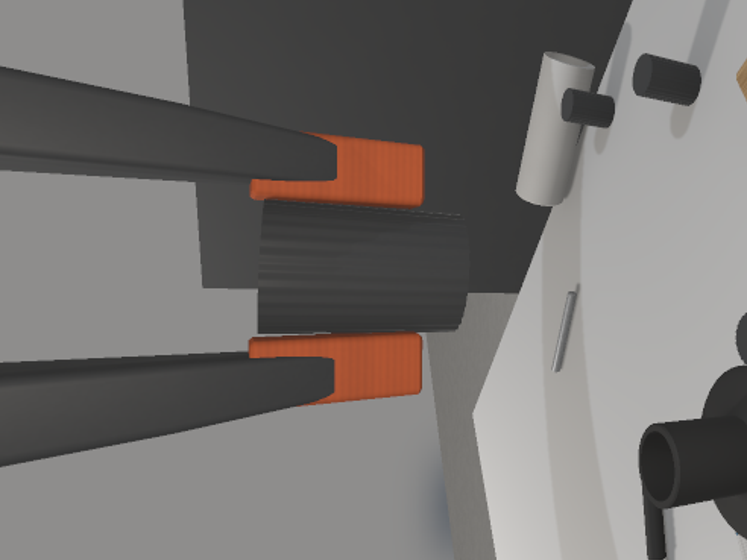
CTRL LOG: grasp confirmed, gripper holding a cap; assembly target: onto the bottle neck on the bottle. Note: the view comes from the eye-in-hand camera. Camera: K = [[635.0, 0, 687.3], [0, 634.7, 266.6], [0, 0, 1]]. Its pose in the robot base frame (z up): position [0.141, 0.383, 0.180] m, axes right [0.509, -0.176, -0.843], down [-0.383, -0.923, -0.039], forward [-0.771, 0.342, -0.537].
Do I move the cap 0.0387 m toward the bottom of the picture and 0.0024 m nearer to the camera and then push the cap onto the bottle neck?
Yes. It's already straight, so go ahead.
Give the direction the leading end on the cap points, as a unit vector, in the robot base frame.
[0.00, -0.01, -1.00]
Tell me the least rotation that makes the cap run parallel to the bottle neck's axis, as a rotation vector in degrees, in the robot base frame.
[0, 0, 0]
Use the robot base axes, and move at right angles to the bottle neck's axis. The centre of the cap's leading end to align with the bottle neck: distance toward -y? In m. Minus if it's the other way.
0.0382
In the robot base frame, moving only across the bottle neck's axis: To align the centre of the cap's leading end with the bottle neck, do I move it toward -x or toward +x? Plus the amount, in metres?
0.0065 m -x
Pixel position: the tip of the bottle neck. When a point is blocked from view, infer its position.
x=657, y=465
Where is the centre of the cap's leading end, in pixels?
x=455, y=272
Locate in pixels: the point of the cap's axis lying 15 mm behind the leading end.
x=363, y=269
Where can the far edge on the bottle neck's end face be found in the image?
x=637, y=462
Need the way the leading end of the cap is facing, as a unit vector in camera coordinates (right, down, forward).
[0.85, 0.04, 0.53]
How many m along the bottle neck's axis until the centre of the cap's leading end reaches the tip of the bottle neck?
0.0389 m
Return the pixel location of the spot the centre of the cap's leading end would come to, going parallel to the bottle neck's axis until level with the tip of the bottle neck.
x=643, y=278
